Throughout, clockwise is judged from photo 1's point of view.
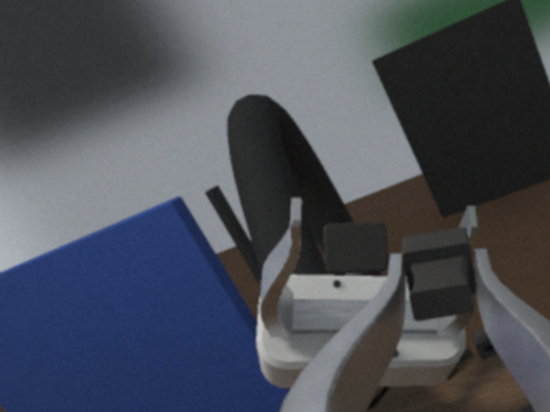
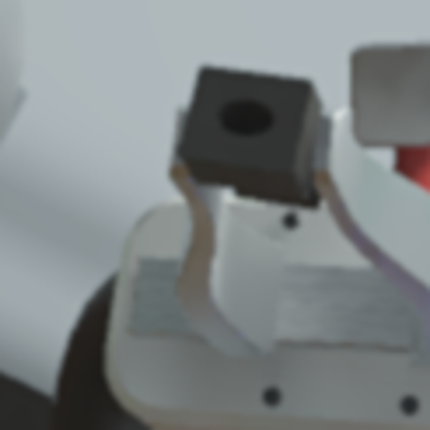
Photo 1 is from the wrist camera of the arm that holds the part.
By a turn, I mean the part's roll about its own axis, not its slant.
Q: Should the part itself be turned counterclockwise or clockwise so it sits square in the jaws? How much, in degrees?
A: clockwise, 6 deg
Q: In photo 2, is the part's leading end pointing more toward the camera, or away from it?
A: toward
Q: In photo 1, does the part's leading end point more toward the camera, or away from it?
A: away
